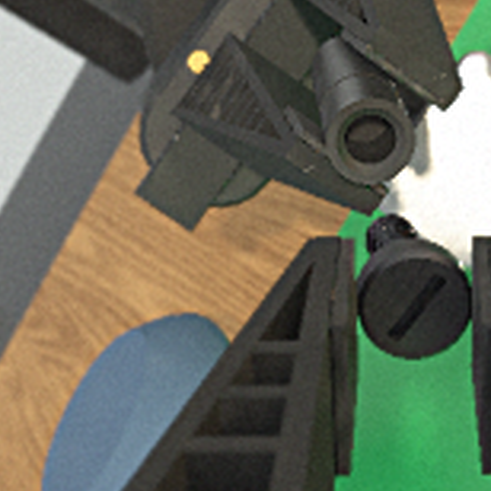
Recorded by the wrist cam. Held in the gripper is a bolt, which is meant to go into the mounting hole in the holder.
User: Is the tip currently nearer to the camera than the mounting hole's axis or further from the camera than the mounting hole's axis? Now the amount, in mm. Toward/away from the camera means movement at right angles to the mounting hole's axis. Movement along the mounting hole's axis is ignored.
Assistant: 4.4 mm further
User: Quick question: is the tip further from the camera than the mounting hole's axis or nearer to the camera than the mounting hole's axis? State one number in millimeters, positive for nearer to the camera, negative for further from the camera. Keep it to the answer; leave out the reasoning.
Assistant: -4.4
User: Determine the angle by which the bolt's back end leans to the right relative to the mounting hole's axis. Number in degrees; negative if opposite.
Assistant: +1
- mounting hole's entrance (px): (371, 141)
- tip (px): (390, 238)
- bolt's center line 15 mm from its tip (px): (407, 283)
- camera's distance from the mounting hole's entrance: 18.1 cm
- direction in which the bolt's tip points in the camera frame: [-0.12, -0.24, 0.96]
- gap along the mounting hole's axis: 24.8 mm
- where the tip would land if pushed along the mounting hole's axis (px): (371, 176)
